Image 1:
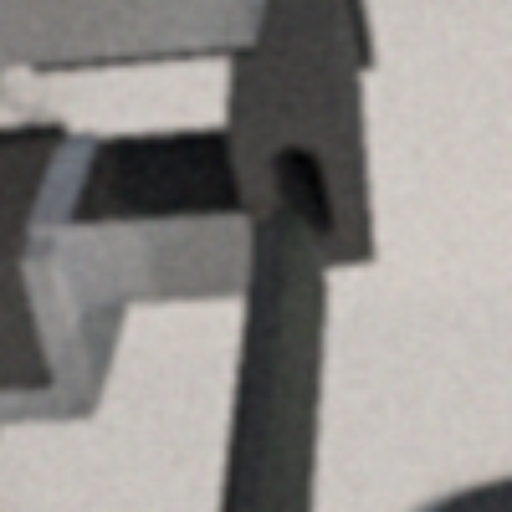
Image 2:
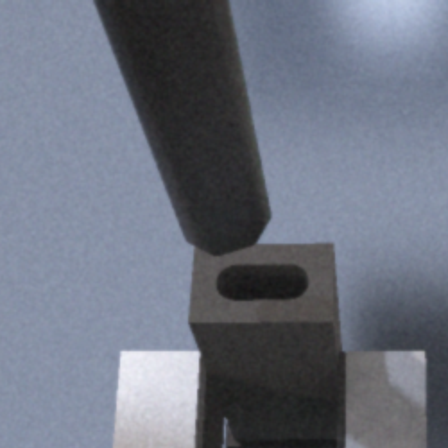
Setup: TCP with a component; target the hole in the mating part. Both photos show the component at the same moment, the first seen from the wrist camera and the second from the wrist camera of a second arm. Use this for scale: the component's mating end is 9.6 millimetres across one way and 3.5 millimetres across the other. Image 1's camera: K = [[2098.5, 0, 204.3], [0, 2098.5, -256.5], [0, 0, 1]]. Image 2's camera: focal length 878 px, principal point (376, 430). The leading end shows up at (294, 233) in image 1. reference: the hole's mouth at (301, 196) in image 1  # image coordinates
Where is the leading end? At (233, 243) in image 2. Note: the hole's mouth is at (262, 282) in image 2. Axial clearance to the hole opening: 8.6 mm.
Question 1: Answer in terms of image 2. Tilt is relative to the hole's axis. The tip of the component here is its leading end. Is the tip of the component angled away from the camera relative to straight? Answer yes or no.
yes
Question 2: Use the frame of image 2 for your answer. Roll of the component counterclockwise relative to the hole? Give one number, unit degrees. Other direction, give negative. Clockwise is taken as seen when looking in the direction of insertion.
19
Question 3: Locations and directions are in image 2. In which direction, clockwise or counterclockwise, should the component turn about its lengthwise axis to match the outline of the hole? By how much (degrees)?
clockwise, 19°
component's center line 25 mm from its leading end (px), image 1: (274, 430)
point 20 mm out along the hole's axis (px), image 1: (305, 335)
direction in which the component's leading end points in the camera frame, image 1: [0.10, -0.40, 0.91]
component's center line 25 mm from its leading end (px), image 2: (187, 85)
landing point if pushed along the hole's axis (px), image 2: (244, 285)
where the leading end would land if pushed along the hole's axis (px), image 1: (293, 177)
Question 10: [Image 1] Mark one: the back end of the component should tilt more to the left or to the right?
right
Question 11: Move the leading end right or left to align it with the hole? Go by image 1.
right
